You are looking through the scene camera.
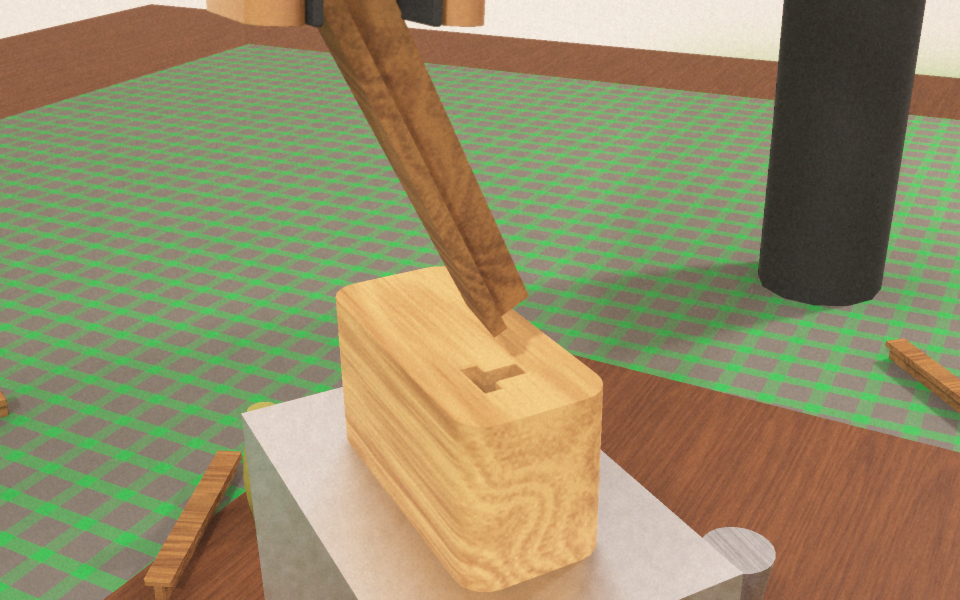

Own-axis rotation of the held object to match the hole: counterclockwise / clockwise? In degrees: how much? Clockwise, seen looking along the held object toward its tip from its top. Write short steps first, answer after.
Across its tip, its midline runs from (483, 321) to (521, 293)
Matched to the hole, that would run from (483, 321) to (521, 293)
So it's rolled about 0°
=> 0°
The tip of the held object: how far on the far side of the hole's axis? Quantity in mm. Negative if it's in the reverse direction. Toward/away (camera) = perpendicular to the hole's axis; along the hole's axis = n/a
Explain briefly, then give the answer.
Tip at (502, 307), hole at (497, 372)
Gap along the axis ≈ 13.3 mm
Pushed straight in, it lands at (503, 371)
Its miss has a component of 1.4 px away from the camera
Scale that way ≈ 2.6 px/mm
Offset = 1.4 / 2.6 = 0.5 mm
=> +0.5
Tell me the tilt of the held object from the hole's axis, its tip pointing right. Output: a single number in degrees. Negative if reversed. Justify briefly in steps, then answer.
Tip at (502, 307)
50 mm back along its center line: (409, 119)
If it were straight, that would be at (501, 30)
The difference has a component of 87.1 px left
At about 6.48 px/mm, that's 87.1 / 6.48 = 13.4 mm
Its top leans asin(13.4 / 50) = 16° that way, so its tip points right
=> +16
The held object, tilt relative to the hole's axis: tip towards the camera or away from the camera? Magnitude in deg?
29° away
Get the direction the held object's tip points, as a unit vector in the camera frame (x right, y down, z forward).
[0.29, 0.55, 0.78]
